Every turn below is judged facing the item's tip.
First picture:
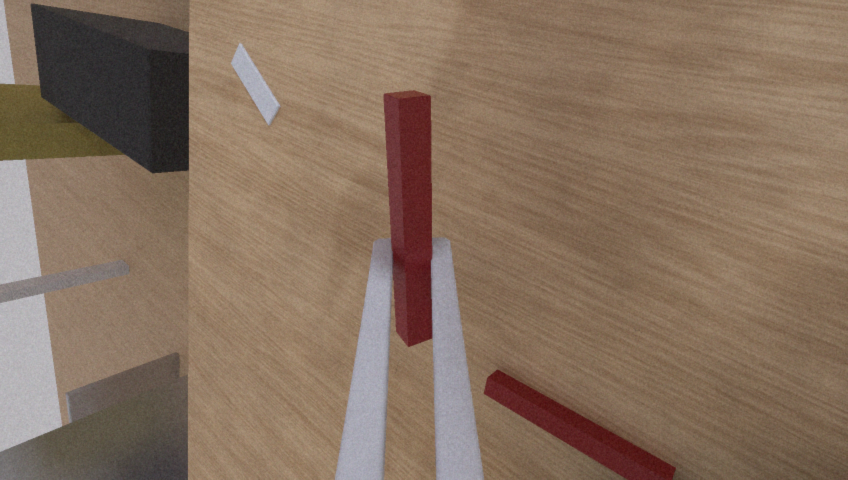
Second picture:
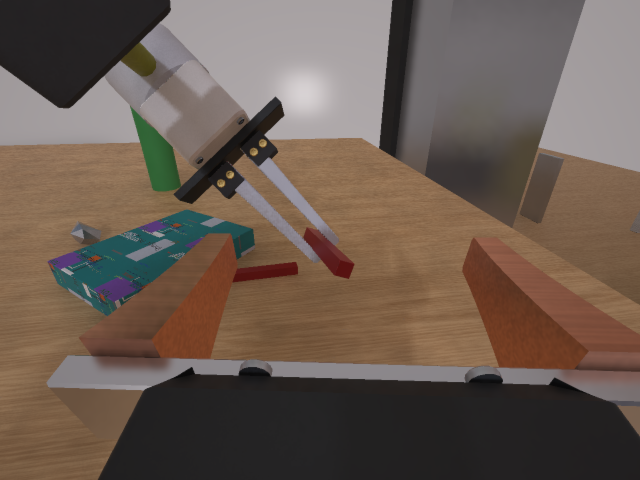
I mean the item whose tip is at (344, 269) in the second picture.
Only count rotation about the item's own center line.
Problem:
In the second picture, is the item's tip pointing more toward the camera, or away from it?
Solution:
Toward
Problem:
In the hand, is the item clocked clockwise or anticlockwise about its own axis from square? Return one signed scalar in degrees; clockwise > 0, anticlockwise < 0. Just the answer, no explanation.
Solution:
-28
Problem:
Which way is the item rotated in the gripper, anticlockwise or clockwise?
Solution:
Anticlockwise
